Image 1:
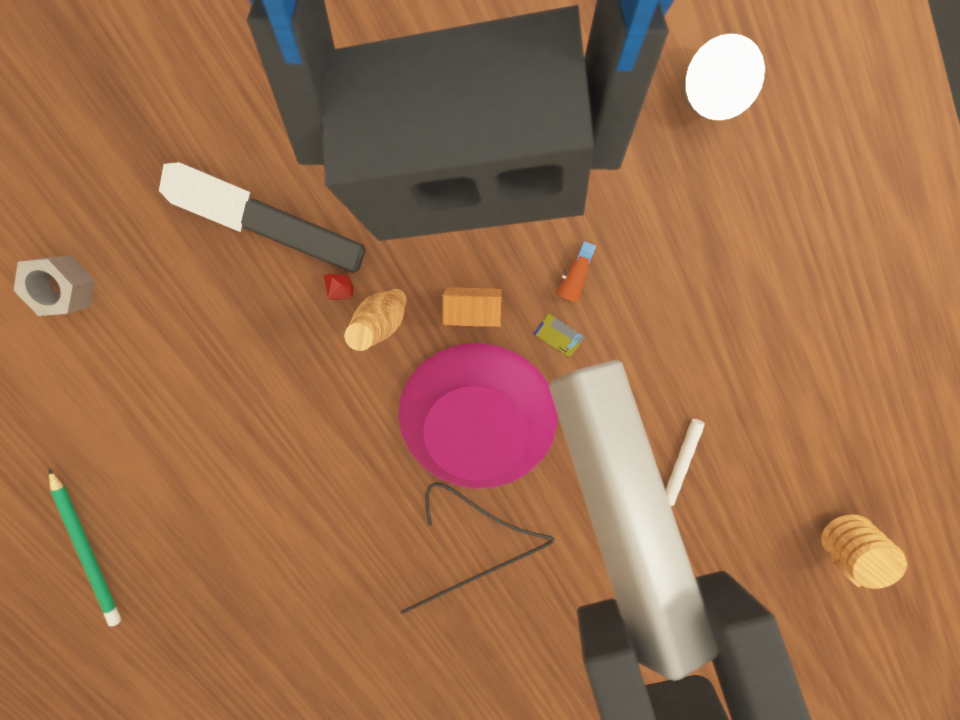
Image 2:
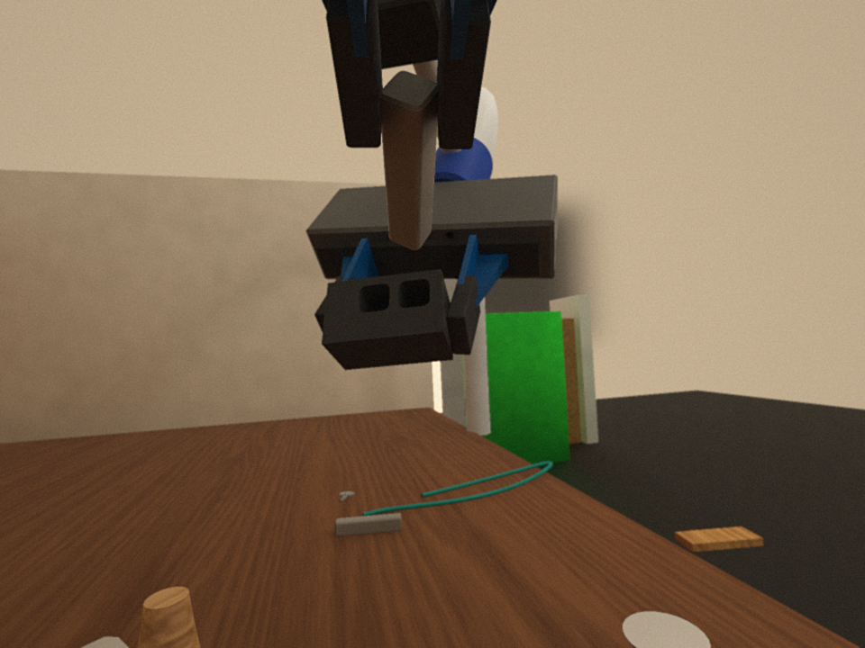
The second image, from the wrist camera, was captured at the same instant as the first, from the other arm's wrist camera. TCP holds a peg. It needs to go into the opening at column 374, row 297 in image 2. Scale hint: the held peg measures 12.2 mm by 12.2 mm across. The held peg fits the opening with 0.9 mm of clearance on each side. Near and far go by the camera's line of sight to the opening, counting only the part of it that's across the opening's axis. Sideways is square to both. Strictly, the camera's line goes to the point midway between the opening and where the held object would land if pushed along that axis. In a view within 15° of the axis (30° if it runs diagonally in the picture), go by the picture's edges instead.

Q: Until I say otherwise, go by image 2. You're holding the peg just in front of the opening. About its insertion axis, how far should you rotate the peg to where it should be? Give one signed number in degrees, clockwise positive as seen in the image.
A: -29°

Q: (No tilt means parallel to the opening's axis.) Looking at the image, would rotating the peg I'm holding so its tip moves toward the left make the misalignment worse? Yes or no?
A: Yes

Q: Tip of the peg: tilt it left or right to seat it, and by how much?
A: Right by 11°

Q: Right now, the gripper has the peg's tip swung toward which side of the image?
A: Left

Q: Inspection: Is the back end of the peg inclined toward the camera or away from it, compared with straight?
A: The back end is inclined 6° toward the camera.

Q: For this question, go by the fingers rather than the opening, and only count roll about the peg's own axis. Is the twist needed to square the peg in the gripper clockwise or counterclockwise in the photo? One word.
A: counterclockwise

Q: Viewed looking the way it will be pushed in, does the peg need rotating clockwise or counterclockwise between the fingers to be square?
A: counterclockwise

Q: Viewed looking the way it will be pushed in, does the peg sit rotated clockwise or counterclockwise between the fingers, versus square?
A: clockwise

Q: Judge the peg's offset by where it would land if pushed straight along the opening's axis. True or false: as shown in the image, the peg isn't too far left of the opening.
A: True

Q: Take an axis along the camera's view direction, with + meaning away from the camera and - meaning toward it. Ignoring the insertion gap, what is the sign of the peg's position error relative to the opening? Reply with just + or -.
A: -

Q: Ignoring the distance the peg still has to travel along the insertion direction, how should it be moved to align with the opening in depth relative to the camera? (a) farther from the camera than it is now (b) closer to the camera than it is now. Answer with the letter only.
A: a

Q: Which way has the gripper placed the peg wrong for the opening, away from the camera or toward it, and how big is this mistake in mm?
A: Toward the camera, 10 mm.
